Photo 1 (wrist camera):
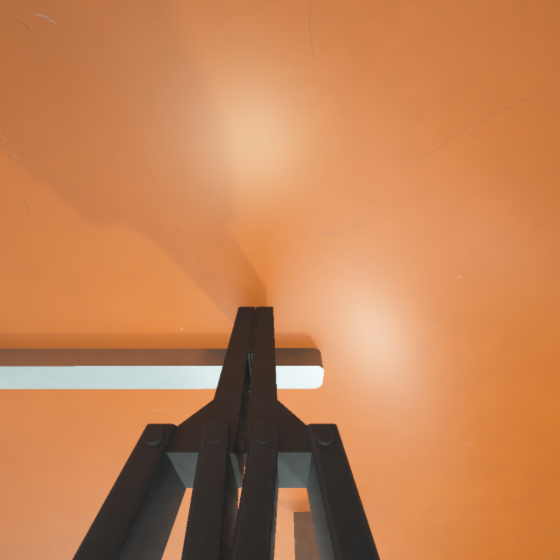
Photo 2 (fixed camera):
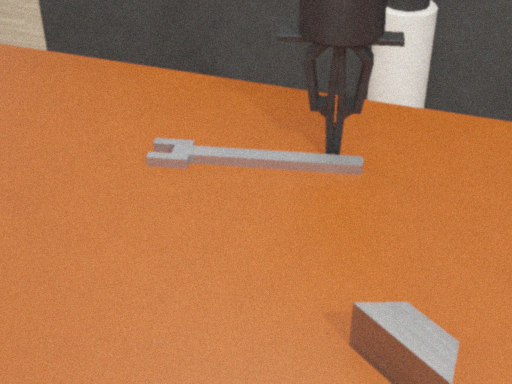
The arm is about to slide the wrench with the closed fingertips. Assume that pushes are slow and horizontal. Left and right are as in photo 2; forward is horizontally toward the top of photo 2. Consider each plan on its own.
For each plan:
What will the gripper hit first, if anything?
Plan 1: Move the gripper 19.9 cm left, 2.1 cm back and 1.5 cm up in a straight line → The wrench
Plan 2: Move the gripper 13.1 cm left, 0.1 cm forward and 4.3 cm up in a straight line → Nothing
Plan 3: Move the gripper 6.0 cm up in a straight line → Nothing
